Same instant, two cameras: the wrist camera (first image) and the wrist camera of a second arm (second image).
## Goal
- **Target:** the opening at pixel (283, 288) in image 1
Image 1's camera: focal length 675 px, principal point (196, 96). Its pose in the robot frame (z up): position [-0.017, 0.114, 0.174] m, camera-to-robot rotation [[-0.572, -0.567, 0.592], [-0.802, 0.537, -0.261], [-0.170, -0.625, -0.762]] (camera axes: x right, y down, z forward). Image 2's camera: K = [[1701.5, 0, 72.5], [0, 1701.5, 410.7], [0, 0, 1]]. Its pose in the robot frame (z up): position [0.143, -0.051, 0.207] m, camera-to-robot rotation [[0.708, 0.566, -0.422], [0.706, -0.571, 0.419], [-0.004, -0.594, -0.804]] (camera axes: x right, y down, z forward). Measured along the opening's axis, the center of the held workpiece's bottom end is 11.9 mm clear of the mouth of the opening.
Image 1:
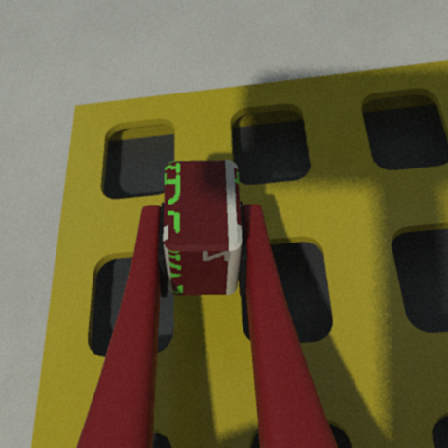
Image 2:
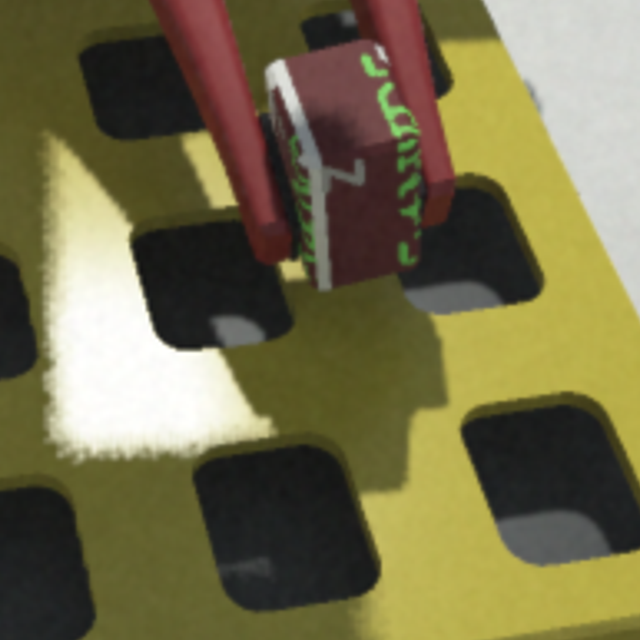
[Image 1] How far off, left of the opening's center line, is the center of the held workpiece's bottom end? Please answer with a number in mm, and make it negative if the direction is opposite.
+16.5

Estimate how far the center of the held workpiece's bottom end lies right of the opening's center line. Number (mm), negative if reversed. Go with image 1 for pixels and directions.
-16.5

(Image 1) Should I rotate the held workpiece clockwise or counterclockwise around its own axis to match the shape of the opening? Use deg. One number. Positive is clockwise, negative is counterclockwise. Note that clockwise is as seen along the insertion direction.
0

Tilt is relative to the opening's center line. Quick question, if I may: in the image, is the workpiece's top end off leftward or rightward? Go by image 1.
It is off 8° rightward.

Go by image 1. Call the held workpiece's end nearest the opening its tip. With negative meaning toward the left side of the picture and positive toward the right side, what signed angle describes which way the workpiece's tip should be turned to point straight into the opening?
+8°

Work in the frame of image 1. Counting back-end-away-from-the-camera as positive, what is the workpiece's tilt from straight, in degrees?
-4 degrees

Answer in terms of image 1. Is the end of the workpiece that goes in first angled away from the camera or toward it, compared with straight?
away

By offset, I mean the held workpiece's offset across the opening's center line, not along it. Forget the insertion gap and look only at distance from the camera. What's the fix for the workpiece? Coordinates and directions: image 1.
Move it toward the camera.

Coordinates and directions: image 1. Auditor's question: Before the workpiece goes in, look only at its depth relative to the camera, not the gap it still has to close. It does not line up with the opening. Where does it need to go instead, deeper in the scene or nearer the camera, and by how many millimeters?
Nearer the camera, 8.4 mm
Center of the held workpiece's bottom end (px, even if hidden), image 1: (202, 253)
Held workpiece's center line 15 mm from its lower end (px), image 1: (202, 224)
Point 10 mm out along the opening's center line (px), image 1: (280, 270)
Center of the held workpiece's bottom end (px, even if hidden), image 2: (347, 230)
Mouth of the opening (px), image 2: (210, 276)
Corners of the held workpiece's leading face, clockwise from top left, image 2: (283, 195), (376, 172), (415, 267), (317, 291)
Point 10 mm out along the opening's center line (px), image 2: (215, 230)
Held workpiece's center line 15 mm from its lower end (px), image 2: (343, 154)
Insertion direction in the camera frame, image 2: [0.00, 0.59, 0.80]
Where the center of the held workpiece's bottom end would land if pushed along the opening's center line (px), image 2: (337, 285)
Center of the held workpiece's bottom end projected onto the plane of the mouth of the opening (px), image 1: (210, 274)

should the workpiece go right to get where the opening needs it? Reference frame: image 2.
no

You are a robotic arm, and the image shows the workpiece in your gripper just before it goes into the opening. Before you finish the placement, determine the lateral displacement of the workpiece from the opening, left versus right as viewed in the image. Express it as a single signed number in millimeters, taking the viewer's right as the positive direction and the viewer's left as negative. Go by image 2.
+18.5 mm
